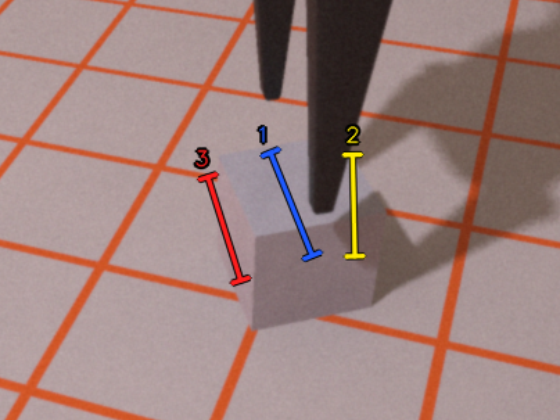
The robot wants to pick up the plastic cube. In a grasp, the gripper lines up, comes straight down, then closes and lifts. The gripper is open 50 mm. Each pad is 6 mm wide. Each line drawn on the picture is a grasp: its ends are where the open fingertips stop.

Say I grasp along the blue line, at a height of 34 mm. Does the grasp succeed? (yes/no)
yes
